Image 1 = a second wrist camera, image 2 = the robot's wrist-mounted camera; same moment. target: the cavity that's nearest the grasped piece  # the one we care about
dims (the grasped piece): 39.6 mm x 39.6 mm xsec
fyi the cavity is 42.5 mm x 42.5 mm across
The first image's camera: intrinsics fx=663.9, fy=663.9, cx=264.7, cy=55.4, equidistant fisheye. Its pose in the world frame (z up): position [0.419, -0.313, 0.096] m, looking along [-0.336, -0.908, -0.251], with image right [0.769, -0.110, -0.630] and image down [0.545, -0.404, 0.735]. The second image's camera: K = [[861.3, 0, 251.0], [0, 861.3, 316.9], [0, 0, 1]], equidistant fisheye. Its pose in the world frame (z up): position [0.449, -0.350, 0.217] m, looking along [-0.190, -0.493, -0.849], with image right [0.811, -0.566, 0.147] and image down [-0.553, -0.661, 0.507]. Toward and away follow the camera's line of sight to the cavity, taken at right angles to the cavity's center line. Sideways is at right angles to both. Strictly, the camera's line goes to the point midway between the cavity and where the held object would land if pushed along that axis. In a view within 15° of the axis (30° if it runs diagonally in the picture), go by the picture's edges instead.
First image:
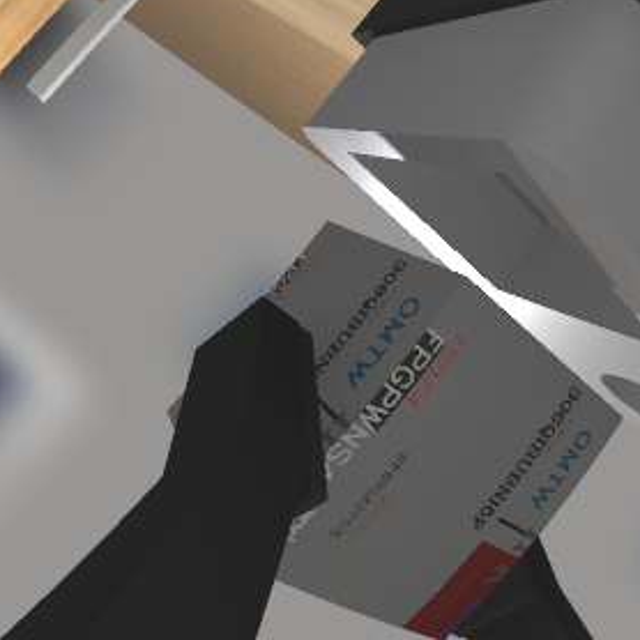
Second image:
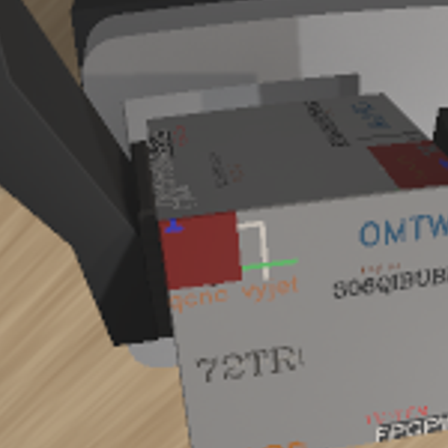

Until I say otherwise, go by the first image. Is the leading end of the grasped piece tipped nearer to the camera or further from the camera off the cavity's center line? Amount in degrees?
0 degrees
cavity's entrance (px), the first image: [499, 247]
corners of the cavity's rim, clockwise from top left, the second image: [121, 100], [359, 73], [364, 279], [152, 309]
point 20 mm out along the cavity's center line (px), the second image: [268, 241]
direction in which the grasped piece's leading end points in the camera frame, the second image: [-0.14, -0.51, 0.85]
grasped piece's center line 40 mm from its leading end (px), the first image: [299, 525]
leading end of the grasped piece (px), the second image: [274, 213]
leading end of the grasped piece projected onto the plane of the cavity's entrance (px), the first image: [512, 257]
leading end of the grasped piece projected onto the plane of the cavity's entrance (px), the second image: [263, 188]
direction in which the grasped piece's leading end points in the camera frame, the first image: [0.63, -0.73, 0.25]
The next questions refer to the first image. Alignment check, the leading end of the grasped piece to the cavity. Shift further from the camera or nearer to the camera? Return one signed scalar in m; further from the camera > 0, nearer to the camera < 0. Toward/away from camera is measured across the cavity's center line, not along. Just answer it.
-0.0008
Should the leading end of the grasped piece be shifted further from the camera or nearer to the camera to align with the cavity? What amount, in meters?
nearer, 0.0008 m
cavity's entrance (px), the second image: [251, 195]
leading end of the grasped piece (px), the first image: [470, 317]
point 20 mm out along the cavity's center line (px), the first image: [421, 356]
